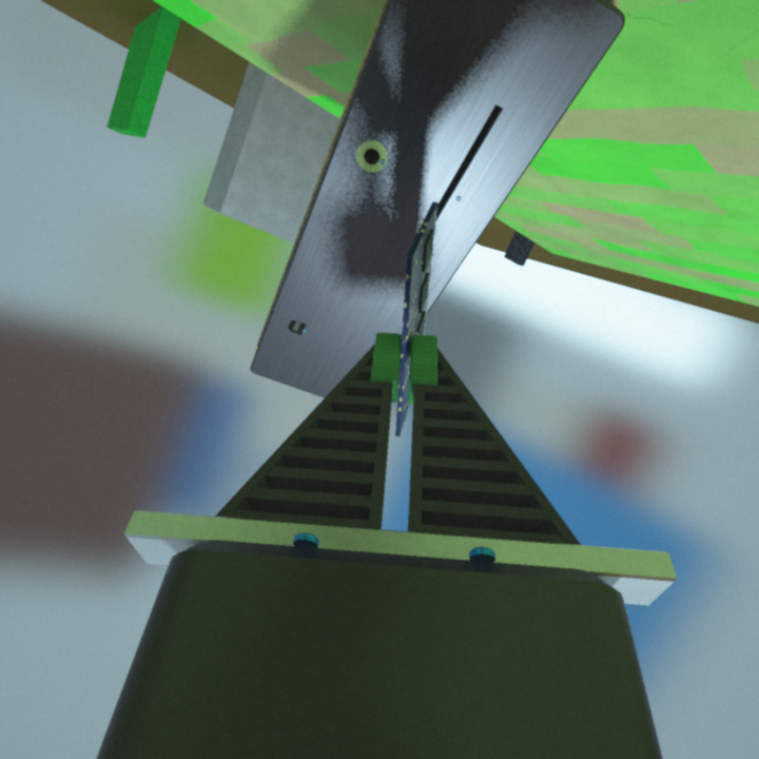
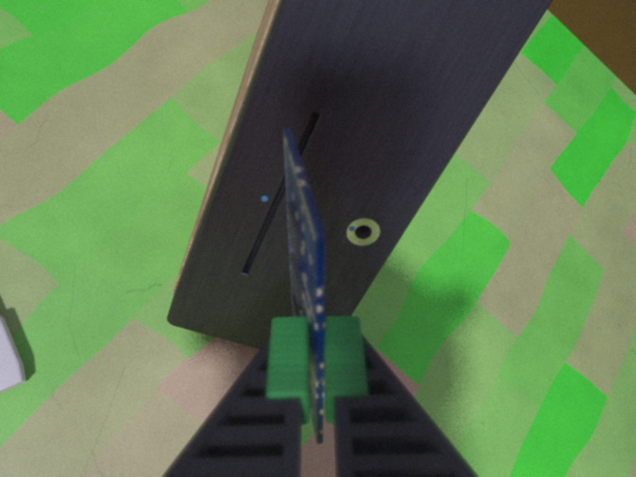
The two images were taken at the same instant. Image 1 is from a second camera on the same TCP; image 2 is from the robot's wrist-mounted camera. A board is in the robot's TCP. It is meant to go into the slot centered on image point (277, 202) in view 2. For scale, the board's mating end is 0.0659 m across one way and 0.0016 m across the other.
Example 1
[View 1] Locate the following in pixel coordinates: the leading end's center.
[426, 296]
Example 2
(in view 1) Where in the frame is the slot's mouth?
[448, 193]
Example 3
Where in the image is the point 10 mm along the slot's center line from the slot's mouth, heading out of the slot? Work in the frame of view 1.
[448, 206]
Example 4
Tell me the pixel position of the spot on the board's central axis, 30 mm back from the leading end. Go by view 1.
[406, 350]
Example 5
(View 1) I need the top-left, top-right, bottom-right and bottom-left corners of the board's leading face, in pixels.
[432, 205], [437, 205], [421, 368], [416, 367]
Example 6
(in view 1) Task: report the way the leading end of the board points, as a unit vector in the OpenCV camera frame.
[0.26, -0.64, 0.73]
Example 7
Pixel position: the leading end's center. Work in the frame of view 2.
[291, 246]
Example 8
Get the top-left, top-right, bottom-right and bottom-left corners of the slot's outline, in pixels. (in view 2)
[312, 115], [319, 117], [248, 273], [242, 271]
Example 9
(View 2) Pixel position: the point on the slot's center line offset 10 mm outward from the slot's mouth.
[275, 219]
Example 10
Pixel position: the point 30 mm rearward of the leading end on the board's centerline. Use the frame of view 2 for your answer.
[315, 342]
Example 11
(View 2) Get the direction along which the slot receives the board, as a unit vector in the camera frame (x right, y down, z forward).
[-0.01, -0.59, 0.80]
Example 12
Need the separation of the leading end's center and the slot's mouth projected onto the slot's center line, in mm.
43.8 mm
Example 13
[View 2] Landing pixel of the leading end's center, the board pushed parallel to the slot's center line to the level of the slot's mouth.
[295, 161]
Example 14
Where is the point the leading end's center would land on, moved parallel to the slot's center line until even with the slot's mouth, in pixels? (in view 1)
[427, 229]
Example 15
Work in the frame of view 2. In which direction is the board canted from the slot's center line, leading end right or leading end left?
Left
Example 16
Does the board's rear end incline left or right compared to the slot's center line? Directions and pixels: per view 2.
Right
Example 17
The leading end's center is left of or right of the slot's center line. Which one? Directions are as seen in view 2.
Right
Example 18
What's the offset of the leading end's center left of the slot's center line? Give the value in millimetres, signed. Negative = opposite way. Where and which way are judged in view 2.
-4.9
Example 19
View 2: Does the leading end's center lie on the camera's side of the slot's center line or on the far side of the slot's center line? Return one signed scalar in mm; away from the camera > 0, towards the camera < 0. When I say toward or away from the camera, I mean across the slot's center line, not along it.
-15.7
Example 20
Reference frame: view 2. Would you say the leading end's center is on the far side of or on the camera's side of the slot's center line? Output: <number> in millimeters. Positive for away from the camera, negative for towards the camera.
-15.7
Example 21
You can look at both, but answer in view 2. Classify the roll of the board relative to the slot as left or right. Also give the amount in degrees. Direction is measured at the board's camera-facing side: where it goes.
Left, 24°
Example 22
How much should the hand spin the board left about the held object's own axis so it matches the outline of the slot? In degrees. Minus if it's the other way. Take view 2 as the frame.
-24
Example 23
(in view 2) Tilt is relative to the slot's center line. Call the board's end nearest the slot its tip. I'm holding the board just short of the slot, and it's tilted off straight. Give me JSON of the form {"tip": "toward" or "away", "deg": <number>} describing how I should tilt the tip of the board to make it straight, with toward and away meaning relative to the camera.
{"tip": "away", "deg": 4}
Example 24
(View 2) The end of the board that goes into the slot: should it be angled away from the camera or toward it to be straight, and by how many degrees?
Away from the camera, 4°
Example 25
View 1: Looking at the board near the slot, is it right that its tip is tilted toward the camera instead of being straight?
No
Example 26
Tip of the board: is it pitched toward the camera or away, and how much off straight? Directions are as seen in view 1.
Away, 6°
